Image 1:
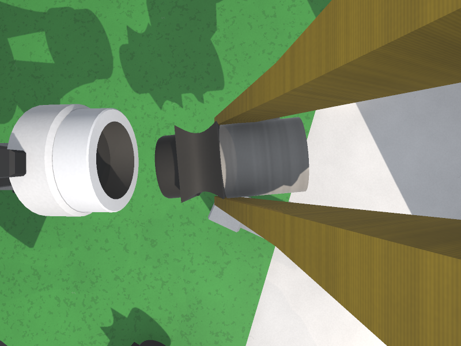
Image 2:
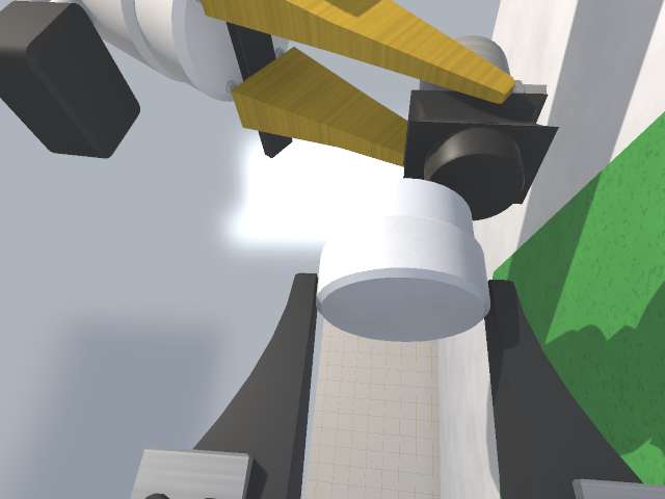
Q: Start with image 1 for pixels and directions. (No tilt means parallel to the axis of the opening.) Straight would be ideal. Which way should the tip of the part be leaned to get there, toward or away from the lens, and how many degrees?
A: Away from the lens, 3°
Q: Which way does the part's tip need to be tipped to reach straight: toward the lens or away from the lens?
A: Away from the lens, by 3°.
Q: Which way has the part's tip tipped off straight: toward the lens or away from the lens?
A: Toward the lens, by 3°.
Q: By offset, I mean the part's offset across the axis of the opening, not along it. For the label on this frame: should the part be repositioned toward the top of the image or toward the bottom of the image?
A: Top
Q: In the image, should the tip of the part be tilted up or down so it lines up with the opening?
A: up
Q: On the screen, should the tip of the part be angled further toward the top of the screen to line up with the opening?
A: Yes
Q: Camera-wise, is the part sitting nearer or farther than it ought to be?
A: farther
